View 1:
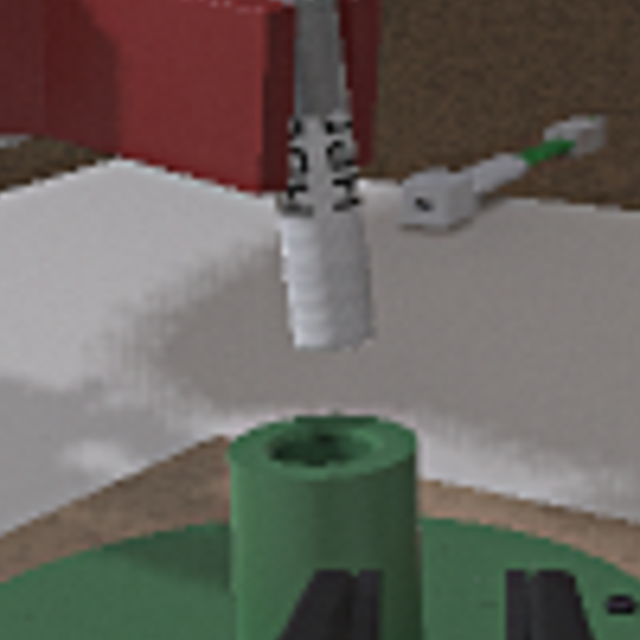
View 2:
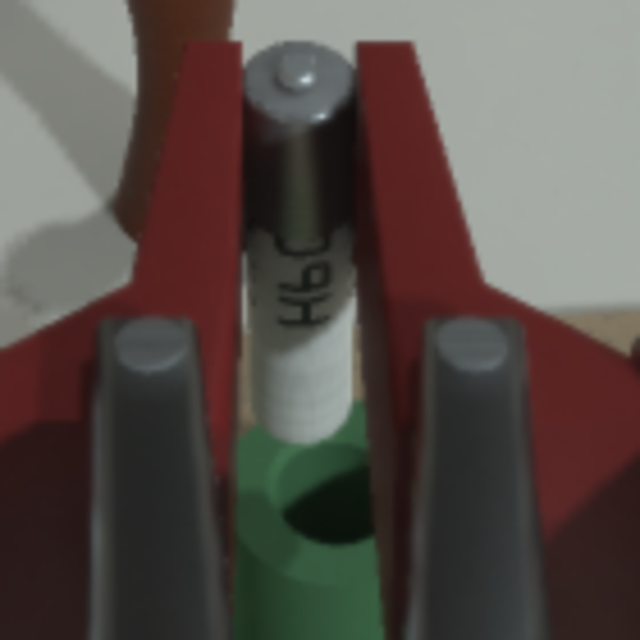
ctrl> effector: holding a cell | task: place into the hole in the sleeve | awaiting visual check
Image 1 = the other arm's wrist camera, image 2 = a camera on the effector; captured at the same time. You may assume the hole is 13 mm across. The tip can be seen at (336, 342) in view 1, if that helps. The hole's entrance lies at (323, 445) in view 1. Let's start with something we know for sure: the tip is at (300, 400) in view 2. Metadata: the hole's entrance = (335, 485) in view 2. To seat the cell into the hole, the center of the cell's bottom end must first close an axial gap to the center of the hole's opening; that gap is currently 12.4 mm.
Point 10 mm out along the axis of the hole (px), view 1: (320, 368)
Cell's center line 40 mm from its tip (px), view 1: (296, 28)
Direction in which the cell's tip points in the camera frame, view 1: [0.12, 0.99, 0.11]
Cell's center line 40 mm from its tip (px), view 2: (298, 110)
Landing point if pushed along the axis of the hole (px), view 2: (300, 488)
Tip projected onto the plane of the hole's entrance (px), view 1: (340, 436)

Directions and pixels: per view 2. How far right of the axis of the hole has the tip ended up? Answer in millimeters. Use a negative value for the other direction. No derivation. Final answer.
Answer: -3.7

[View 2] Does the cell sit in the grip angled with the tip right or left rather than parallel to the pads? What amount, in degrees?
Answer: Right, 1°

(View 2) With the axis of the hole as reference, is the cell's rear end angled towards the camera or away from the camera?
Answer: Towards

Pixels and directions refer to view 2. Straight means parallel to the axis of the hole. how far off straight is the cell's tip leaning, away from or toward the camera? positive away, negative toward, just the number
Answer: +7°
